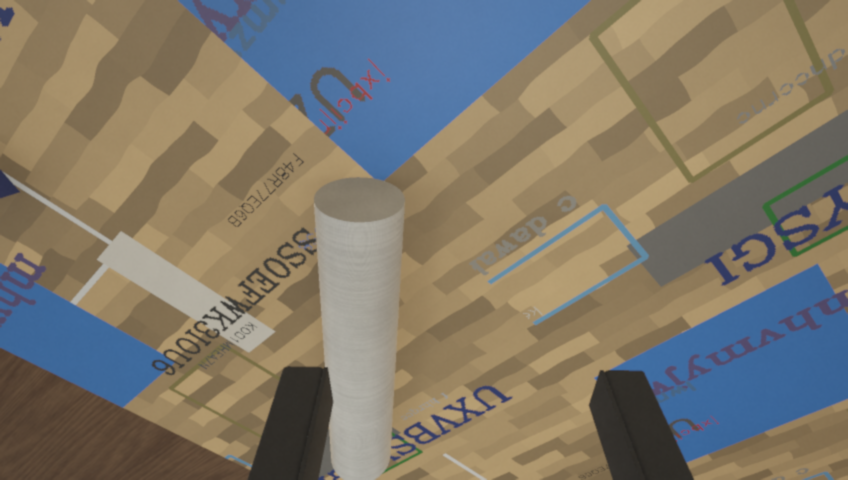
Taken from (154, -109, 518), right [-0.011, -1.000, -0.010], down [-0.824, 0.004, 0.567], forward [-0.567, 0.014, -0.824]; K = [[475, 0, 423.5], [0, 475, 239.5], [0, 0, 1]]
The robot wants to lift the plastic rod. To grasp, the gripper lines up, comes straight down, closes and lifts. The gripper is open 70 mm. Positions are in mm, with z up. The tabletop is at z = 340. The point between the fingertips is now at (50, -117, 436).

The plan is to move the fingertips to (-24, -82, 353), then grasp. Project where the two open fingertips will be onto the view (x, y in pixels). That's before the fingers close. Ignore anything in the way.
(307, 346) and (447, 348)

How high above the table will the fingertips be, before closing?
13 mm

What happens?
It's held firmly, and lifts cleanly.
